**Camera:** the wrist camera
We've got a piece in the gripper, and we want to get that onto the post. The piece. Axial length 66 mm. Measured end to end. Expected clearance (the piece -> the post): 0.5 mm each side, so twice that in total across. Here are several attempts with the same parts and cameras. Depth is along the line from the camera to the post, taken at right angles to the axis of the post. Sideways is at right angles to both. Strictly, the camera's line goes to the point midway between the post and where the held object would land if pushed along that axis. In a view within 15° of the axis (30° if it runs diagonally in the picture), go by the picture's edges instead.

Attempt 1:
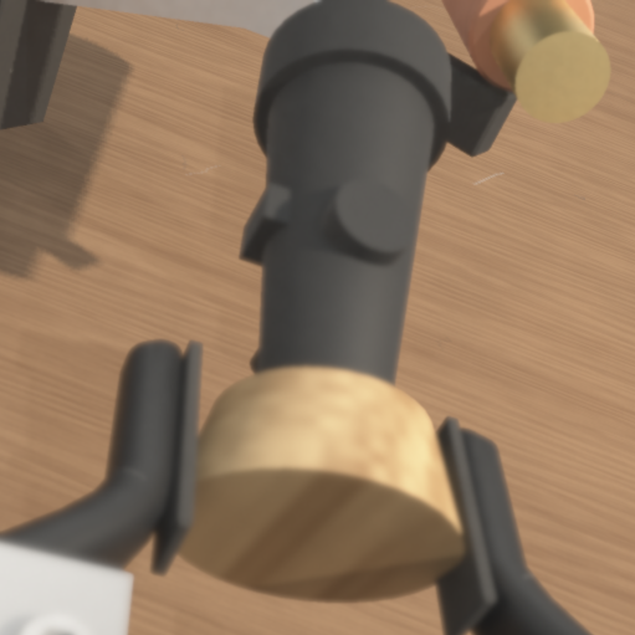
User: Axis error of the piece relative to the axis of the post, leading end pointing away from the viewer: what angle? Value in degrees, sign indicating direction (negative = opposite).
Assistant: -15

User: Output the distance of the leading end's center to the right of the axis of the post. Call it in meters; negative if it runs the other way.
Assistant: -0.0236

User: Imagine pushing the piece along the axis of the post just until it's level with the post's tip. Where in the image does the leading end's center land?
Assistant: [352, 62]

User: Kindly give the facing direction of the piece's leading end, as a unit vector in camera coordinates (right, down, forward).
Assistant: [0.11, -0.81, 0.57]

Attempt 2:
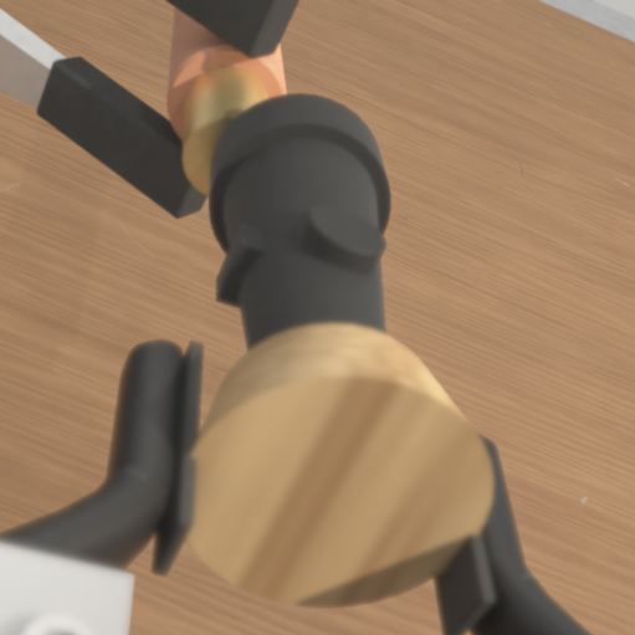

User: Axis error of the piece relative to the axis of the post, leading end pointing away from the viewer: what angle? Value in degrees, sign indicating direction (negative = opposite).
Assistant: +1

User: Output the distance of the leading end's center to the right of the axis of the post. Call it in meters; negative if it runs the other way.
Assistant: +0.0093

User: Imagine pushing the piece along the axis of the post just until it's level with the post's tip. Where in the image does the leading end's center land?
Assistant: [295, 173]

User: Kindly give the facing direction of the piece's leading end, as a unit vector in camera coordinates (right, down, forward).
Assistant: [-0.03, -0.58, 0.81]

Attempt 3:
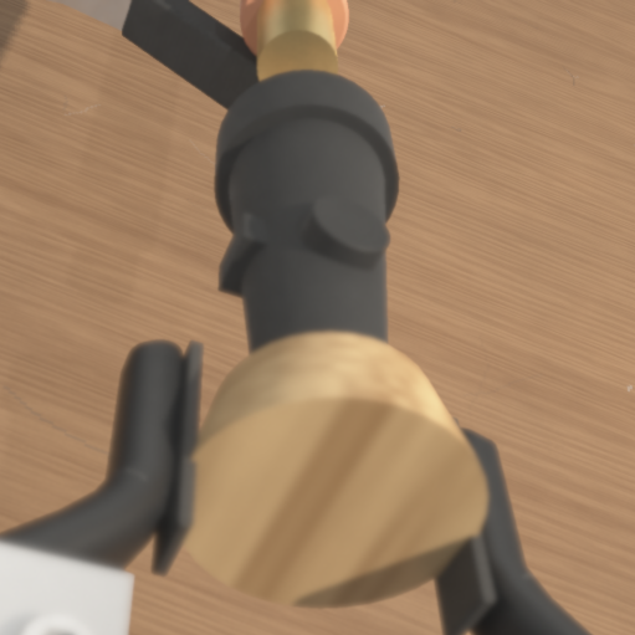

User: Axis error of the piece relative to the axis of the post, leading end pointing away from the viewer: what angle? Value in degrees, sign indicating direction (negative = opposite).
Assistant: 0

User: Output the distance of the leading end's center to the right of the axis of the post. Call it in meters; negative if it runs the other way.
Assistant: 0.0000

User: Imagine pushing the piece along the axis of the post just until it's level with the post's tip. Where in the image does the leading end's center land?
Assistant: [297, 68]

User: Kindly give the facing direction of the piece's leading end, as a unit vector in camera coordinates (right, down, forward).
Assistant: [-0.01, -0.65, 0.76]

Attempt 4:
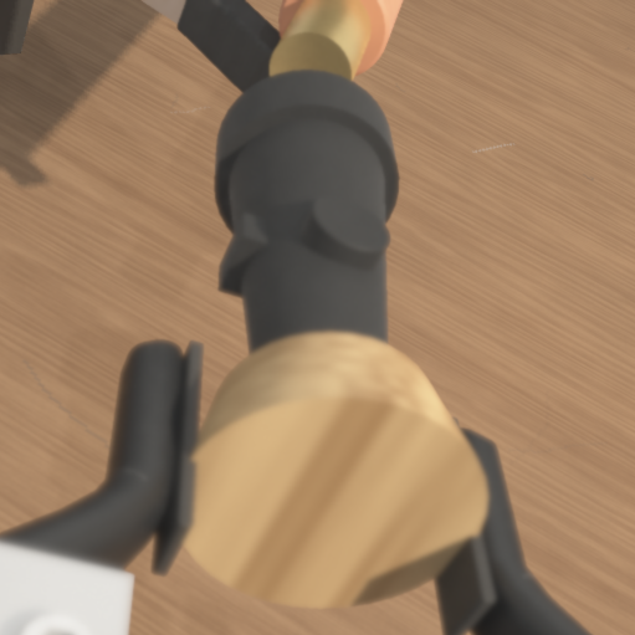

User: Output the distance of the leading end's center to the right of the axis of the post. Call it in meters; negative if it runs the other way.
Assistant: +0.0039

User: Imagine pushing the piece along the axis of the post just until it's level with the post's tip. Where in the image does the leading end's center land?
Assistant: [329, 91]

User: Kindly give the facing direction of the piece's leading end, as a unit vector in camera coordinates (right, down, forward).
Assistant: [-0.01, -0.65, 0.76]

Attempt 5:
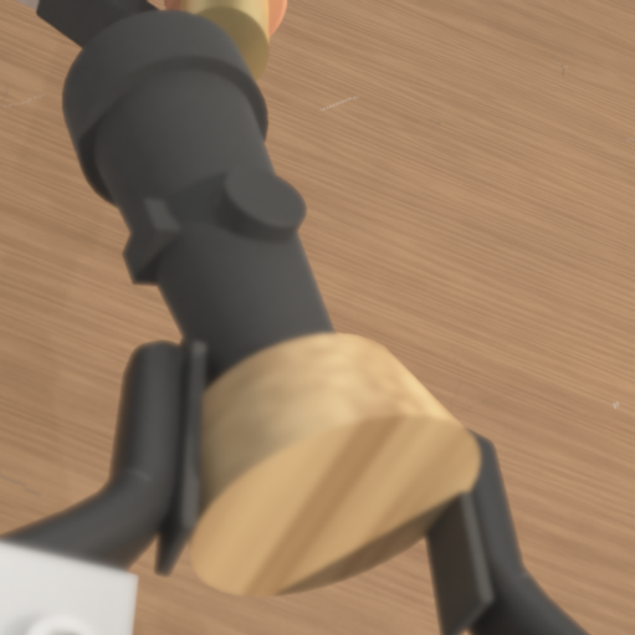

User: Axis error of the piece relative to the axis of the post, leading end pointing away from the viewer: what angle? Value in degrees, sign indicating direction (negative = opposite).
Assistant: -8

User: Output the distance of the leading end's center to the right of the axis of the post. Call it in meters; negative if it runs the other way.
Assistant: -0.0083

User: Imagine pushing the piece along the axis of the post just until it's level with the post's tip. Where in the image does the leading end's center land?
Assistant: [159, 60]

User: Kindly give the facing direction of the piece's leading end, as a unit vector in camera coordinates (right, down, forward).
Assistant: [-0.32, -0.74, 0.60]

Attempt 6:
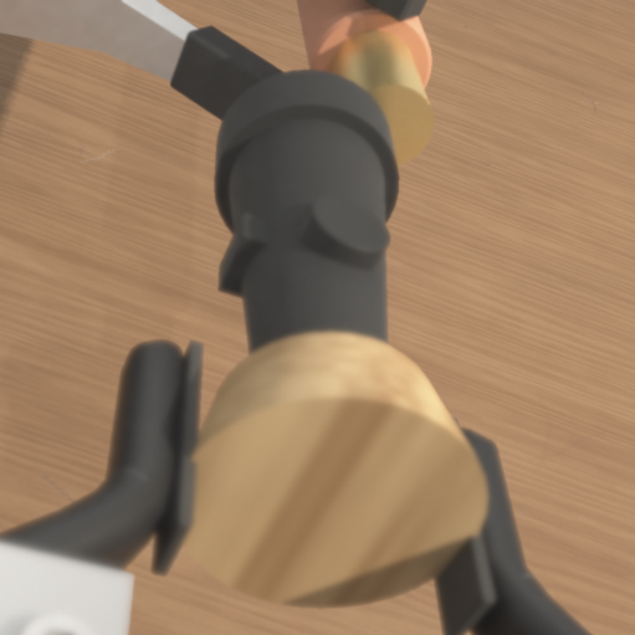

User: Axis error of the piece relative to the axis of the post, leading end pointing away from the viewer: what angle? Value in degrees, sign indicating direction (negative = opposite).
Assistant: 0

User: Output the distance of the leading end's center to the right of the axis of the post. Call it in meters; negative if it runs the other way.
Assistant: -0.0121

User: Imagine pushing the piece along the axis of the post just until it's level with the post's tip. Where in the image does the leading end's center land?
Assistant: [302, 143]

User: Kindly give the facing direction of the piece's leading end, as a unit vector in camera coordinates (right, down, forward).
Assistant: [-0.01, -0.65, 0.76]

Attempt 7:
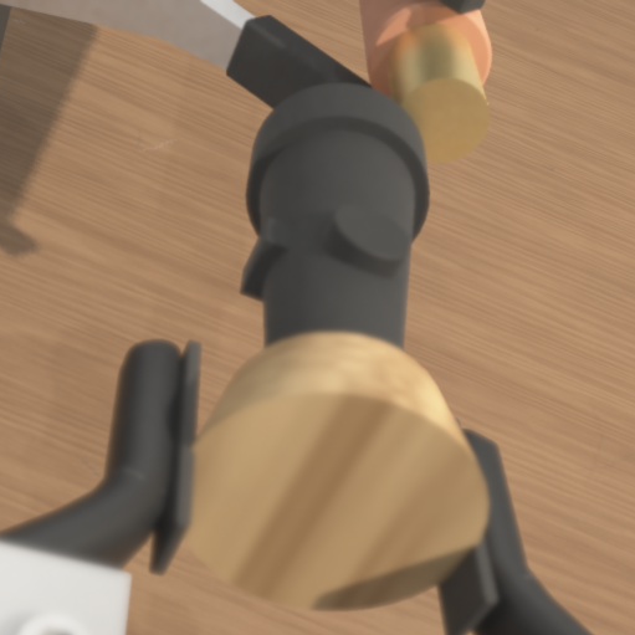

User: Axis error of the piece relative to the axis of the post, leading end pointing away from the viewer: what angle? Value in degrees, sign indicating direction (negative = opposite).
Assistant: +1

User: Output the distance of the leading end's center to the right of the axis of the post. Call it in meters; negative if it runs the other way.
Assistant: -0.0150

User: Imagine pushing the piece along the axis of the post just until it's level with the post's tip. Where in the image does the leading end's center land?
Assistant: [337, 161]

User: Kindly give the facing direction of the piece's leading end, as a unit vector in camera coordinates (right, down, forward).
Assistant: [0.06, -0.62, 0.78]

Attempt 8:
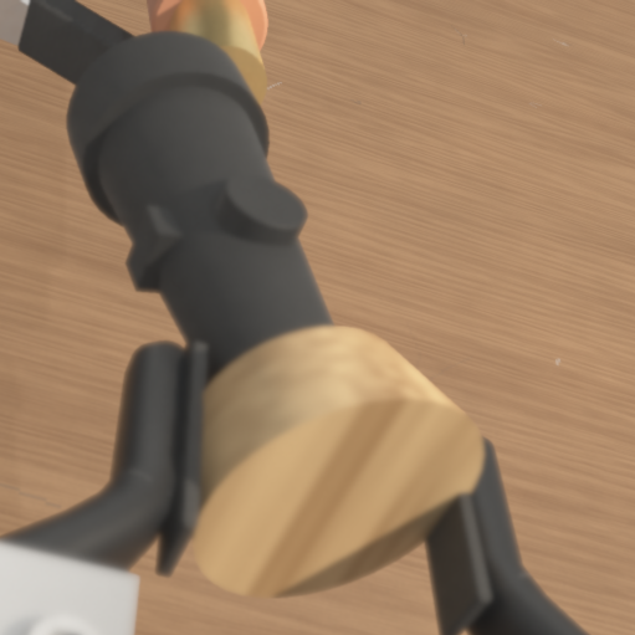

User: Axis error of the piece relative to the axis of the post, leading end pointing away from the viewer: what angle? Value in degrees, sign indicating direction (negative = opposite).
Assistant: -5

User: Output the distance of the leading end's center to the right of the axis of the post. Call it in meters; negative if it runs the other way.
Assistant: -0.0098

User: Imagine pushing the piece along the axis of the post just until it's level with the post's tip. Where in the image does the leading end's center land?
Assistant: [150, 64]

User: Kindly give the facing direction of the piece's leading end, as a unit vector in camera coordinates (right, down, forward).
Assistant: [-0.32, -0.69, 0.65]
